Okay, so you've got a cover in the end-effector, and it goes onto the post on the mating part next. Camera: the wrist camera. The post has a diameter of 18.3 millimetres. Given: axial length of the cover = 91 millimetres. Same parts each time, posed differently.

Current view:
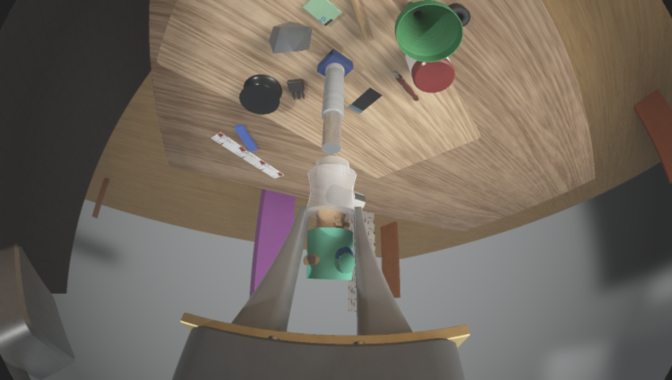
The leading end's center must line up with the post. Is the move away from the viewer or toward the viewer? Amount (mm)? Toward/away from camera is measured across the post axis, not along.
away, 16.8 mm
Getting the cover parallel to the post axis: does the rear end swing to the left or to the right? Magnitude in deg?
0°
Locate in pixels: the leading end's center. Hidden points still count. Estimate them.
x=332, y=163

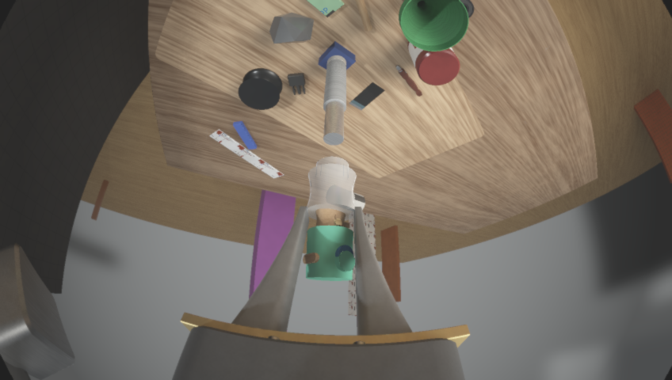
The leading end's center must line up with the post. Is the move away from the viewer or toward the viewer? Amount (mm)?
0.0 mm
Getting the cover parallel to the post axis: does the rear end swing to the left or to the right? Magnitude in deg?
0°
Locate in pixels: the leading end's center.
x=332, y=165

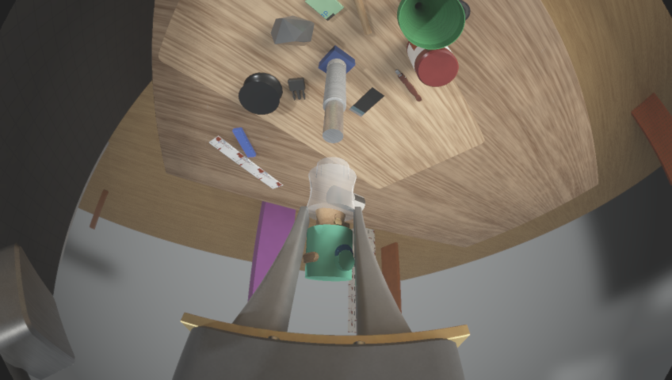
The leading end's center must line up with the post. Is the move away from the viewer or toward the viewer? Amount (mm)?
toward, 7.9 mm
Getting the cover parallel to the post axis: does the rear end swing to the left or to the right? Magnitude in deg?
0°
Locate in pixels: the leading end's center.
x=332, y=166

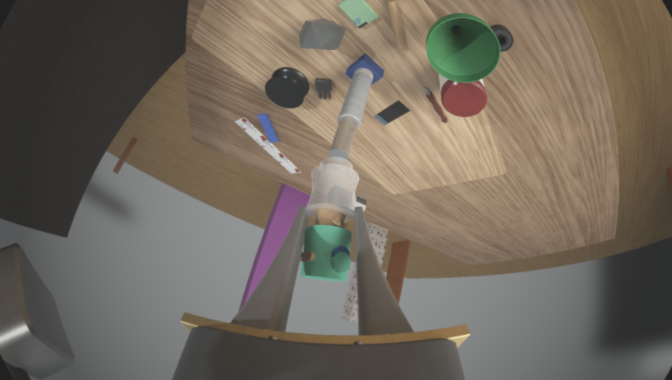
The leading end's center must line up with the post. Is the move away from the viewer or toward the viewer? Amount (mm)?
away, 8.0 mm
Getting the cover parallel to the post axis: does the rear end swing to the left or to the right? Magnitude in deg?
left, 9°
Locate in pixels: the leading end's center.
x=336, y=165

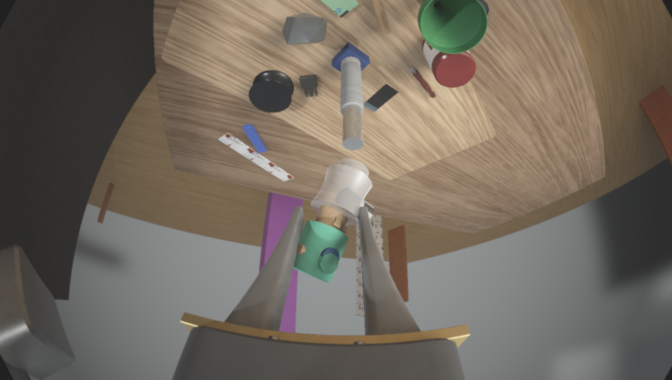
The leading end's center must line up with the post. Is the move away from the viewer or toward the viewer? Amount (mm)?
toward, 2.2 mm
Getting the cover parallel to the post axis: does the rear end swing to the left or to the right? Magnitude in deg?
right, 20°
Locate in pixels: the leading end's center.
x=353, y=168

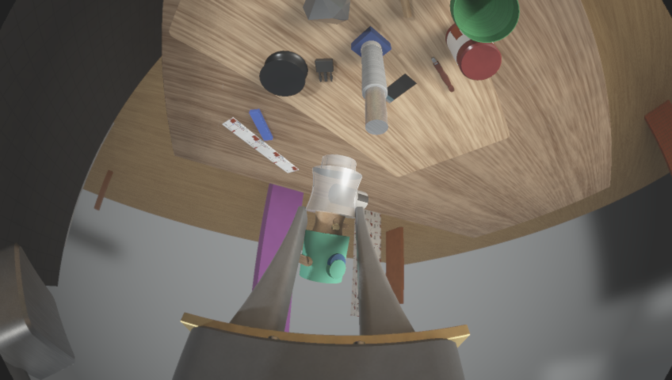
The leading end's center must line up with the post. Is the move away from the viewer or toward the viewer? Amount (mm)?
toward, 12.8 mm
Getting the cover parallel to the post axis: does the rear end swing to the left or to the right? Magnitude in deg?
right, 7°
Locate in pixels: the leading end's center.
x=339, y=160

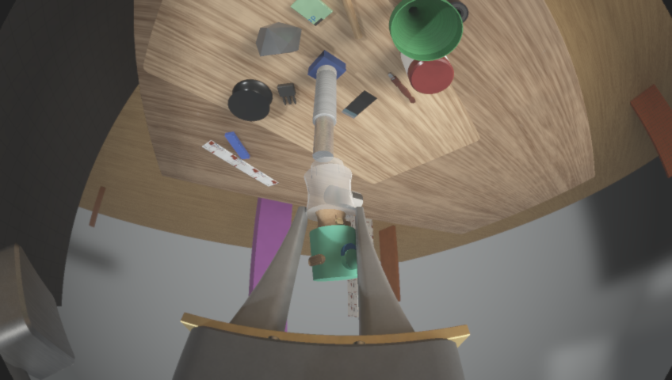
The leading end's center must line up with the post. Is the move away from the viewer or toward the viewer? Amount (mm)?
away, 4.1 mm
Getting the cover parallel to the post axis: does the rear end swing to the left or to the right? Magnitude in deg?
left, 4°
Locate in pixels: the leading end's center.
x=327, y=165

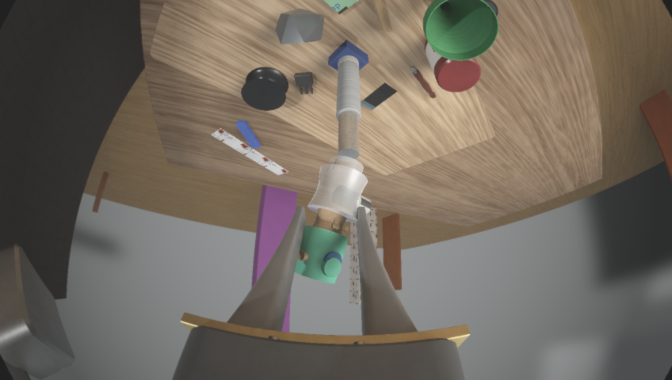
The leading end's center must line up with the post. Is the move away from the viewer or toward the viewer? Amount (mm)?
away, 2.7 mm
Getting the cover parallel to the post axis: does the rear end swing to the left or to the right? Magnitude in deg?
right, 15°
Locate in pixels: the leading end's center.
x=347, y=163
